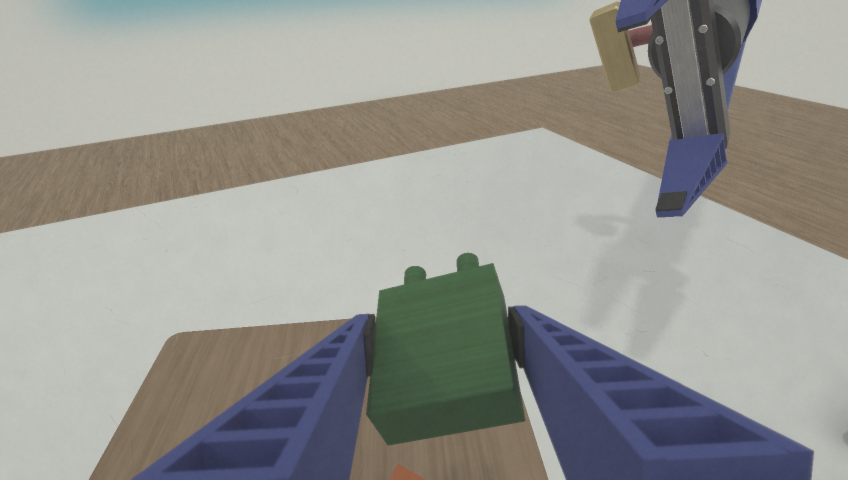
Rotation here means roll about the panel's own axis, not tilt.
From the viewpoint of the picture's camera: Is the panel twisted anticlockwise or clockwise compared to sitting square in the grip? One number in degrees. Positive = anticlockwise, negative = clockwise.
+16

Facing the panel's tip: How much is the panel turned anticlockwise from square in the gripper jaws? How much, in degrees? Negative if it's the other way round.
-16
